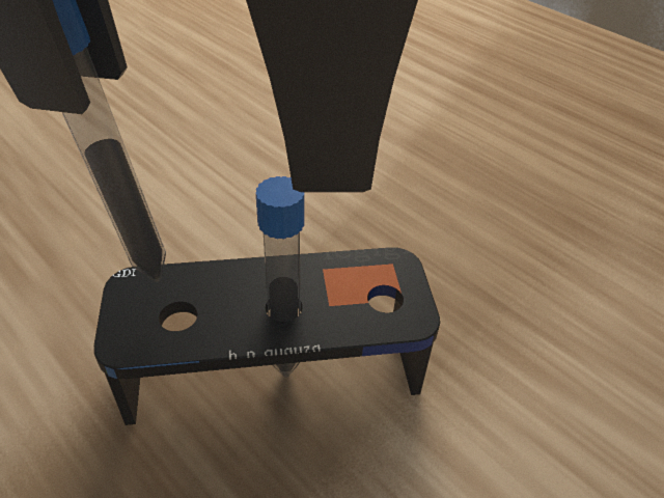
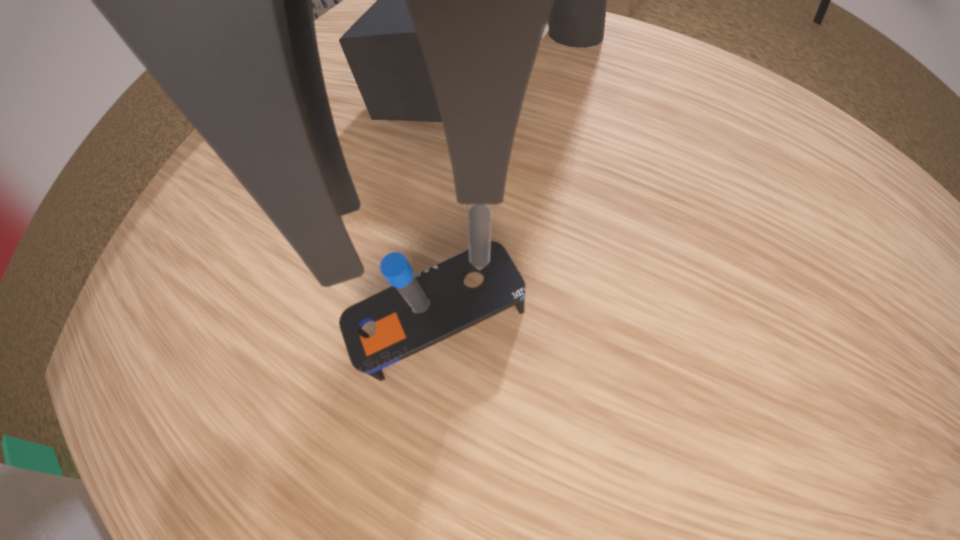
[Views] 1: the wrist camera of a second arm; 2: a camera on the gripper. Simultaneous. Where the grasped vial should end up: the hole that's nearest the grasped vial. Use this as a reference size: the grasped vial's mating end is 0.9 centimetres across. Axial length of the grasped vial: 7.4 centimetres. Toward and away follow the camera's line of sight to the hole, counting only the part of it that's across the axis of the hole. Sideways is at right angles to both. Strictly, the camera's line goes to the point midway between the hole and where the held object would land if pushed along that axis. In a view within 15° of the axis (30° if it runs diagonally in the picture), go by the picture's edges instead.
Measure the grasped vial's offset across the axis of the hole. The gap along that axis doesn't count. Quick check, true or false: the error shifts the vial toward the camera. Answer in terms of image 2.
True
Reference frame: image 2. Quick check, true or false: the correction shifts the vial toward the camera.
False
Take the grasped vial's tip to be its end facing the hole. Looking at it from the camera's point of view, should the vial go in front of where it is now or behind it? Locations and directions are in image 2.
behind
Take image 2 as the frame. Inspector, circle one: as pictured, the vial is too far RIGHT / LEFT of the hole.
Right
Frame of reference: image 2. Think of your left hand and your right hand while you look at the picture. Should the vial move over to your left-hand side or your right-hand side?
It should move over to the left-hand side.
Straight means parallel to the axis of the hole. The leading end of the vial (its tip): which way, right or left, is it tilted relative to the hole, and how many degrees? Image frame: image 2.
Left, 7°
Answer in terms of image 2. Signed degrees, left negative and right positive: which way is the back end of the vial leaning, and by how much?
+7°
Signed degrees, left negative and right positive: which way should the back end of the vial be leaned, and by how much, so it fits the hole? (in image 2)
-7°
